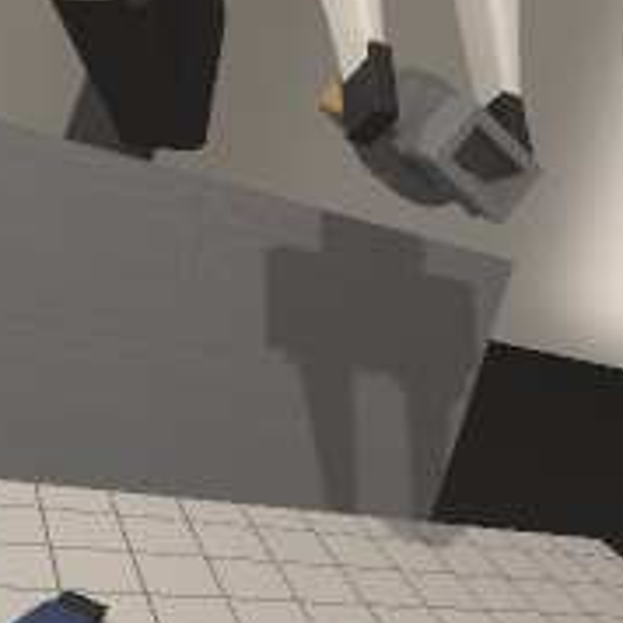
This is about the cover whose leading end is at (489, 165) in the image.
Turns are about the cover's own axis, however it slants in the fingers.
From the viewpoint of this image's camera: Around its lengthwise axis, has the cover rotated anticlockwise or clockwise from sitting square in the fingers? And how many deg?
22° clockwise
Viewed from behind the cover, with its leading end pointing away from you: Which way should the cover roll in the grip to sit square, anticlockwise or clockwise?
Clockwise
